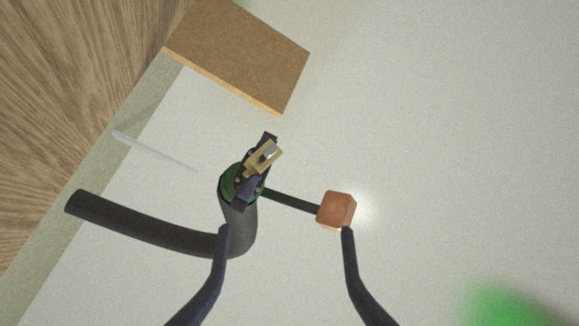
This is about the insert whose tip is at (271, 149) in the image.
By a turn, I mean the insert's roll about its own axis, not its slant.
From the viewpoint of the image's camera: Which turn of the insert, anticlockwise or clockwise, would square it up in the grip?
anticlockwise

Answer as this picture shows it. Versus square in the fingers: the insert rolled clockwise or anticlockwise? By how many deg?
clockwise, 22 degrees

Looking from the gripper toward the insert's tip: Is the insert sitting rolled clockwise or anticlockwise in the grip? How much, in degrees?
anticlockwise, 22 degrees

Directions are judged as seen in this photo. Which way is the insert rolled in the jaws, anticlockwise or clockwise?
clockwise
